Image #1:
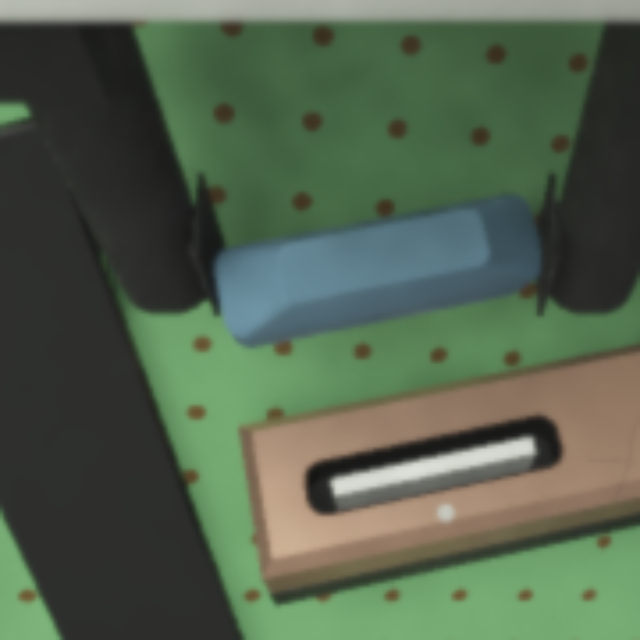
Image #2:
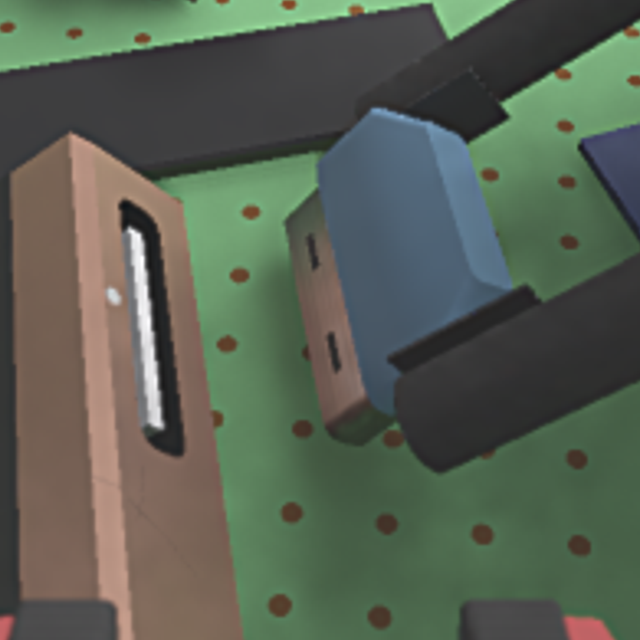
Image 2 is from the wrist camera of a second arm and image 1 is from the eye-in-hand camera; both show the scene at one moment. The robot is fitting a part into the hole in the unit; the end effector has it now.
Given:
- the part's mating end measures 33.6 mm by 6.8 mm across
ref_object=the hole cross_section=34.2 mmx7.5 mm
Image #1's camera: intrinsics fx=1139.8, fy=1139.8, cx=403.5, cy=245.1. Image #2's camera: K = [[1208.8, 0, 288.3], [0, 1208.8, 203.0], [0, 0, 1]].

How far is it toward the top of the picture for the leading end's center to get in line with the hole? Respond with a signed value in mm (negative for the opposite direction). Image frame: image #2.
+10.7
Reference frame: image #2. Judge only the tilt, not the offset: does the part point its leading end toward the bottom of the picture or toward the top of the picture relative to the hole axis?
down
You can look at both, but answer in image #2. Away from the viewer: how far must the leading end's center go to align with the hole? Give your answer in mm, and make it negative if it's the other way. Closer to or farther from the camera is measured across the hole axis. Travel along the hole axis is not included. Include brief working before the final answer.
Image #2: leading end at [322, 324], hole at [150, 319]
Image #1: leading end at [371, 291], hole at [434, 464]
Let g be the gap along the axis, d the offset away from image #2's camera, and s the offset downward in image #2
s ≈ 10.7 mm
In image #2 it looks 18.0 mm out along the axis: 0.86 g + 0.51 d - 0.02 s = 18.0
In image #1 it looks -10.1 mm across the axis (right is positive): -0.83 d + 0.55 s = -10.1
Solving: g = 9.8 mm, d = 19.3 mm
=> -19.3
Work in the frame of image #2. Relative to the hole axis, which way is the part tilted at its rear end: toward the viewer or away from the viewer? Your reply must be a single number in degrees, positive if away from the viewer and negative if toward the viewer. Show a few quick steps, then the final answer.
If it were straight, the part would be seen about 66° from end-on
It's seen about 53° from end-on
Its rear end leans 66 - 53 = 13° toward the viewer, so its leading end points away from the viewer
=> -13
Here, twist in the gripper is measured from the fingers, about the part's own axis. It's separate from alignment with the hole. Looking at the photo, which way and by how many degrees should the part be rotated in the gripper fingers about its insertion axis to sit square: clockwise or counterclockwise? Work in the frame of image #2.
clockwise, 12°
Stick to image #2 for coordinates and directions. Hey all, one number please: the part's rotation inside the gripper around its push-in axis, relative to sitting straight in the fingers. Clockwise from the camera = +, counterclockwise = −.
-12°
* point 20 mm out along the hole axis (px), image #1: [438, 416]
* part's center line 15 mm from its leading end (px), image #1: [378, 272]
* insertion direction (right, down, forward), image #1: [0.00, 0.45, 0.89]
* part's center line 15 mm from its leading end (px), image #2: [401, 259]
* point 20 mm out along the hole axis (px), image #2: [290, 236]
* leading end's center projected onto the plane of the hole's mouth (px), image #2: [260, 359]
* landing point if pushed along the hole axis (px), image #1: [373, 320]
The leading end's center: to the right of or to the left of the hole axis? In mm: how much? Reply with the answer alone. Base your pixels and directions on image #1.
8.1 mm left
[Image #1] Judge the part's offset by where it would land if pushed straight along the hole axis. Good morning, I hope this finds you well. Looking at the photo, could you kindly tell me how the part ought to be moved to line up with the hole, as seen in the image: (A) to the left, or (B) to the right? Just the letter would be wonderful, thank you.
B
